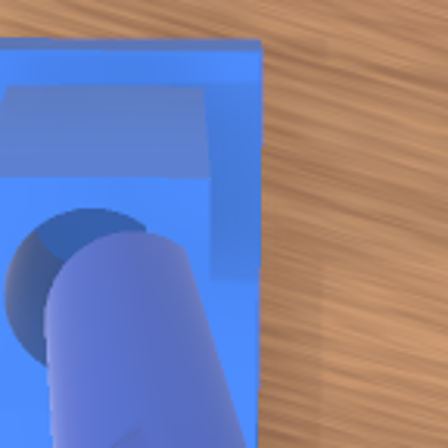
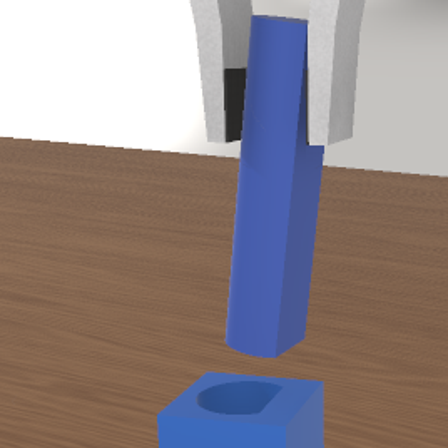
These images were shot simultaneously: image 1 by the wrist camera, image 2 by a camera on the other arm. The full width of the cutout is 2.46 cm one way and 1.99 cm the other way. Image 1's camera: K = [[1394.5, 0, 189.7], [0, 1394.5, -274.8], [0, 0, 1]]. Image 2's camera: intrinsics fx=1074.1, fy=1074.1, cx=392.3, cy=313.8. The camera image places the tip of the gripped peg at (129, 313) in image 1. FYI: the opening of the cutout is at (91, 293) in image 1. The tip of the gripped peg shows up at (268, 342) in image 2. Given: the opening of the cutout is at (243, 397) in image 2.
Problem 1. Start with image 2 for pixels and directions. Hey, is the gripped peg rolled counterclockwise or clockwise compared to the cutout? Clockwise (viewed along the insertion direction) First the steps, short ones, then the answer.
Across its leading end, its midline runs from (238, 335) to (298, 350)
Matched to the cutout, that would run from (236, 336) to (300, 349)
So it's rolled about 7° clockwise
Answer: clockwise

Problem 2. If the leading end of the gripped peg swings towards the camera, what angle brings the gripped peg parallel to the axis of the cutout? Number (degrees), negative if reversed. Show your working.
If it were straight, the gripped peg would be seen about 72° from end-on
It's seen about 70° from end-on
Its back end leans 72 - 70 = 2° closer to the camera, so its leading end points farther from the camera
Answer: 2

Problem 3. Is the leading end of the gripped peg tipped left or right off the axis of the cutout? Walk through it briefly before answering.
Leading end at (268, 342)
50 mm back along its center line: (286, 149)
If it were straight, that would be at (263, 147)
The difference has a component of 22.7 px right
At about 4.13 px/mm, that's 22.7 / 4.13 = 5.5 mm
Its back end leans asin(5.5 / 50) = 6° that way, so its leading end points left
Answer: left

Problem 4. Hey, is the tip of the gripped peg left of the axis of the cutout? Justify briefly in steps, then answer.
Leading end at (268, 342), cutout at (243, 397)
Gap along the axis ≈ 14.0 mm
Pushed straight in, it lands at (269, 394)
Its miss has a component of 25.8 px right
Scale that way ≈ 3.88 px/mm
Offset = 25.8 / 3.88 = 6.6 mm
Answer: no

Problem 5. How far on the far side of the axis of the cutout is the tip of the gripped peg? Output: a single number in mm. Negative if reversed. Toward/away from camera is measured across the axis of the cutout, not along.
1.7

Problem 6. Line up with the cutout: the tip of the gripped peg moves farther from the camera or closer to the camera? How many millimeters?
closer, 1.7 mm
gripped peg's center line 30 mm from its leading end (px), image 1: (154, 442)
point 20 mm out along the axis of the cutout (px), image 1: (82, 366)
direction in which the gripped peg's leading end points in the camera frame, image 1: [-0.13, -0.05, 0.99]
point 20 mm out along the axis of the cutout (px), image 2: (241, 323)
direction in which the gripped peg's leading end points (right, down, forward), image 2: [-0.12, 0.95, 0.30]
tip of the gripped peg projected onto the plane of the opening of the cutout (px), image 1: (132, 267)

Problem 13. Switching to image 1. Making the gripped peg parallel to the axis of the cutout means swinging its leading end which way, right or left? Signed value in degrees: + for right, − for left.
7
